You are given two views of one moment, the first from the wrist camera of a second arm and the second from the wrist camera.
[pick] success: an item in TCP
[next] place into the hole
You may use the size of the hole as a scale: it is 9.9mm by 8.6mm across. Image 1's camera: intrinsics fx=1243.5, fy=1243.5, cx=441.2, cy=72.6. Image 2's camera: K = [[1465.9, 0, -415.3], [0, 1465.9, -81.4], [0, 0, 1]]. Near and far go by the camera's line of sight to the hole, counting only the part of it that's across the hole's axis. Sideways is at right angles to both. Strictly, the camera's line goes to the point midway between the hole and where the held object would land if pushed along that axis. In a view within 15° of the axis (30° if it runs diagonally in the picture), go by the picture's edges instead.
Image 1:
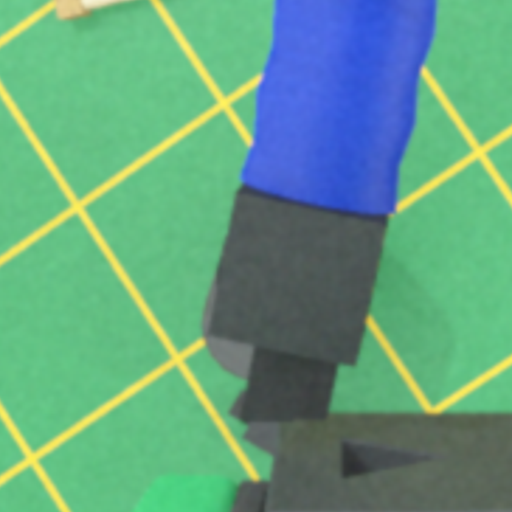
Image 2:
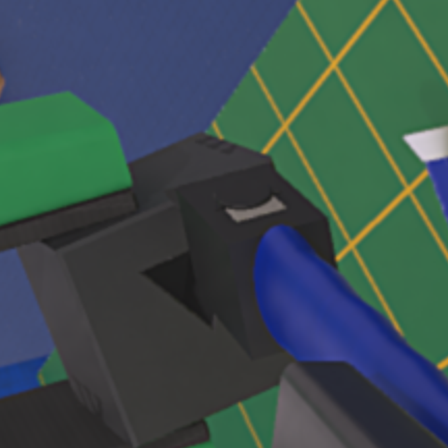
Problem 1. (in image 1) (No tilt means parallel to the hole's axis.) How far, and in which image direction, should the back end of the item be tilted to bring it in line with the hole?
10° to the left
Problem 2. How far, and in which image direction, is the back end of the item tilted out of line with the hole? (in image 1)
10° to the right
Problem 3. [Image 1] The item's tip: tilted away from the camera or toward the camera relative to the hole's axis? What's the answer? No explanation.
Away
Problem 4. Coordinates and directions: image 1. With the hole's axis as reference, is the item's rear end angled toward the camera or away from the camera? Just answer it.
Toward
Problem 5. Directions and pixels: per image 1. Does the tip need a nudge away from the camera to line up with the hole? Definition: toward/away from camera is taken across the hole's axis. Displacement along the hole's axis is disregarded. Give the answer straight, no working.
No
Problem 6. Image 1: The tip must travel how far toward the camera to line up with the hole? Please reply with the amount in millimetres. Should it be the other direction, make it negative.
3.0
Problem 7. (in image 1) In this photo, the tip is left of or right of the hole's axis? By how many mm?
Left, 8.7 mm
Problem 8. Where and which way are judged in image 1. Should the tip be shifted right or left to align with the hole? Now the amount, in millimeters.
Right, 8.7 mm
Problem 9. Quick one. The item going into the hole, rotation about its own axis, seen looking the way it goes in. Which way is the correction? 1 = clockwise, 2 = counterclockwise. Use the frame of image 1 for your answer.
2
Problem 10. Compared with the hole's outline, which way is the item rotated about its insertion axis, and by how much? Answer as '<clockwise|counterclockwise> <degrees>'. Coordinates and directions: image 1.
clockwise 5
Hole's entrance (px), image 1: (376, 456)
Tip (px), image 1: (274, 409)
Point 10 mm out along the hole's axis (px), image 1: (379, 337)
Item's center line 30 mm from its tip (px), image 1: (344, 69)
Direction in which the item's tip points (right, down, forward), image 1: [-0.21, 0.97, 0.15]
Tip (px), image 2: (203, 199)
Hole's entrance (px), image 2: (194, 278)
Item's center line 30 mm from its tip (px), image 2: (349, 352)
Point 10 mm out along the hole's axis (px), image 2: (242, 305)
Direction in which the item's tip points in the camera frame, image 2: [0.00, -0.25, 0.97]
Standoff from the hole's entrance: 3.1 mm
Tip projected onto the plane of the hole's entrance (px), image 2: (189, 192)
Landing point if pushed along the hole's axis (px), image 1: (273, 445)
